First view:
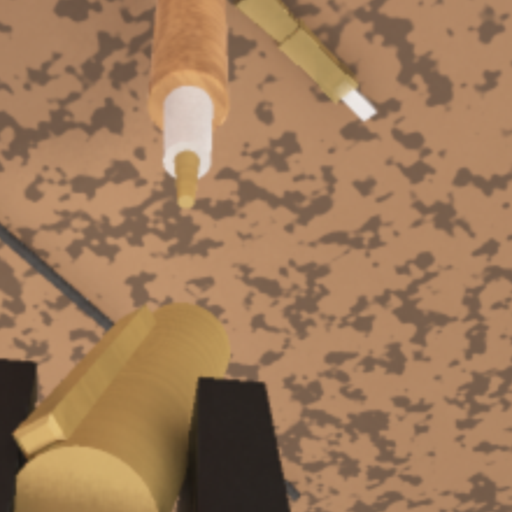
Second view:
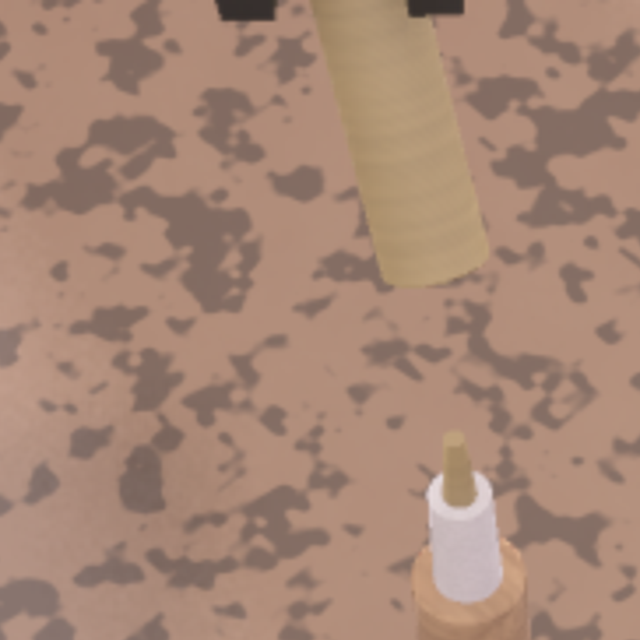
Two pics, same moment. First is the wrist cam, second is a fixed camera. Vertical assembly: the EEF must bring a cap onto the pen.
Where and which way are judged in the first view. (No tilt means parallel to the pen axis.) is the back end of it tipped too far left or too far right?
left
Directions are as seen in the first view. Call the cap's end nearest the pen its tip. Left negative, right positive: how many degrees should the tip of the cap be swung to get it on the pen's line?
-8°
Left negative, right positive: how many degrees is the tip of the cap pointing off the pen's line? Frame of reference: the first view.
8°
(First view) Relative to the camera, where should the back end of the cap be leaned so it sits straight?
Away from the camera
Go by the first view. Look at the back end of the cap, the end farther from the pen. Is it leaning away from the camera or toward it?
Toward it
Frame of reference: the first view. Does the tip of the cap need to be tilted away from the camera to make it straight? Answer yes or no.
no
